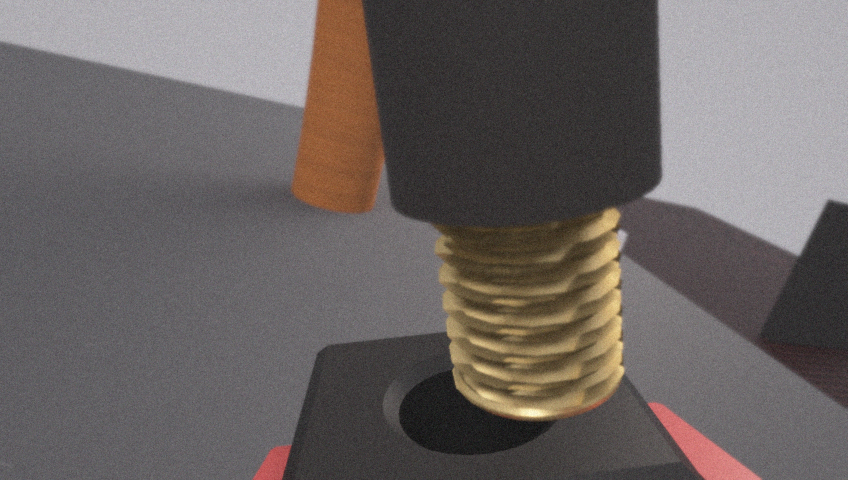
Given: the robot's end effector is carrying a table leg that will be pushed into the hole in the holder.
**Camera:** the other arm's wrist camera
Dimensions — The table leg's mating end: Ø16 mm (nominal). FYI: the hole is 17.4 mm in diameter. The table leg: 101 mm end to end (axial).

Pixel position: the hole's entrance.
[472, 394]
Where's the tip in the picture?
[536, 371]
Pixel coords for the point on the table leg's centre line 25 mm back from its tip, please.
[513, 100]
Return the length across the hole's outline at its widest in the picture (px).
153 px
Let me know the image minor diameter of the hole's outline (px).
88 px
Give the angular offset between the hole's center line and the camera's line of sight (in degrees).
56.7°
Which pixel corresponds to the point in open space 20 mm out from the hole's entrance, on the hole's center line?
[458, 227]
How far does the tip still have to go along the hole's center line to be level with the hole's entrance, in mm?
8.0 mm
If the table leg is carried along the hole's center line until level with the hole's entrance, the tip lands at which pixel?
[539, 442]
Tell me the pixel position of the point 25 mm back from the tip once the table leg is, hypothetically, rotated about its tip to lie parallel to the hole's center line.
[524, 97]
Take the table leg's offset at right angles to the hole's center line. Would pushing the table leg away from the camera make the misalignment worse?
No
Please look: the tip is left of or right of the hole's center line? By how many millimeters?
Right, 6.7 mm
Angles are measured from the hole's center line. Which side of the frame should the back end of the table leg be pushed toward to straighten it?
Right
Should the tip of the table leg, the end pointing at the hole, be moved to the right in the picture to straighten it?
No
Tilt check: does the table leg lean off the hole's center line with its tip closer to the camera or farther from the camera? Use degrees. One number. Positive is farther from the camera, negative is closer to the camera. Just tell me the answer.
+2.2
